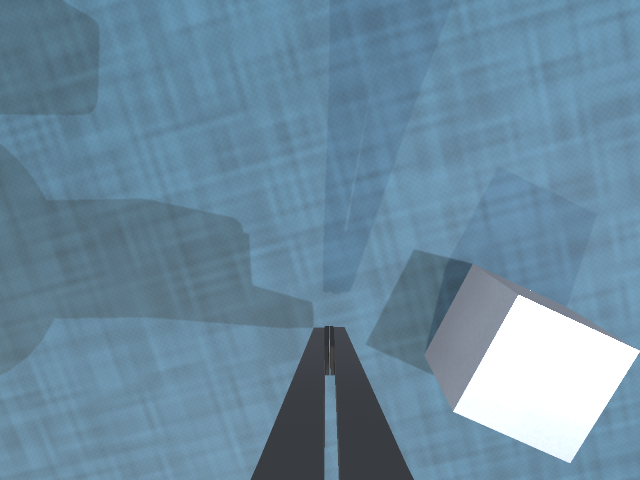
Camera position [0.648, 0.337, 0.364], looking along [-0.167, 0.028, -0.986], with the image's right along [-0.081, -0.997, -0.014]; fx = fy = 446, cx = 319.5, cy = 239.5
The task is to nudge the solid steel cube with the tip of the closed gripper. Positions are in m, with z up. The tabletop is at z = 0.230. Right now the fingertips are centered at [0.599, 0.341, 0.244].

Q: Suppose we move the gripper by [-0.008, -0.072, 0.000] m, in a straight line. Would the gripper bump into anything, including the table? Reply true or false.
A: true

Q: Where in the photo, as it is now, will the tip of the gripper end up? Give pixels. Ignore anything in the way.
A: [587, 346]

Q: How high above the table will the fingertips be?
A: 0.014 m

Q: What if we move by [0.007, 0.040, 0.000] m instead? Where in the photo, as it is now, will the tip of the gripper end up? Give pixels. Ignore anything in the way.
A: [185, 325]

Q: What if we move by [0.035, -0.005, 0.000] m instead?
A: [336, 214]

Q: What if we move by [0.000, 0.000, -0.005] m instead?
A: [329, 331]
